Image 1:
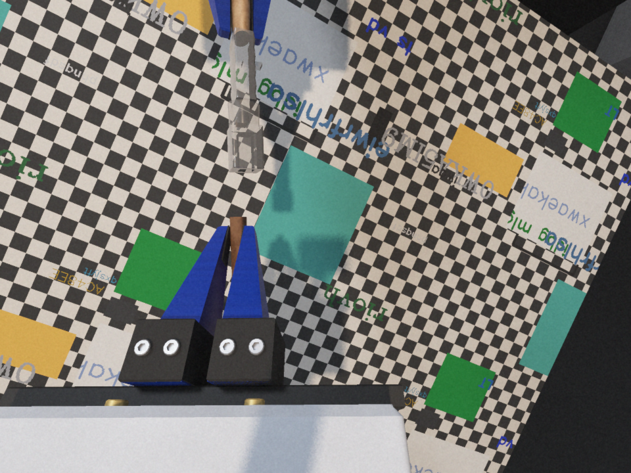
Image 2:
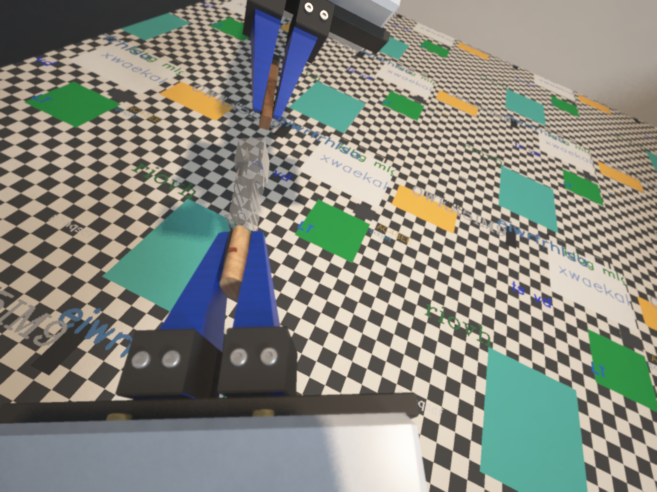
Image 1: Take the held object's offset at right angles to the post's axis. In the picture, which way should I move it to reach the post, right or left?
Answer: left
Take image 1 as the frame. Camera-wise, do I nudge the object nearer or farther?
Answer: nearer
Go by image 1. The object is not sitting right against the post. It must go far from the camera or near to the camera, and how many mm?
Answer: Near to the camera, by 2.9 mm.
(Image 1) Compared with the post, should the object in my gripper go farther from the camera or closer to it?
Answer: It should go closer to the camera.
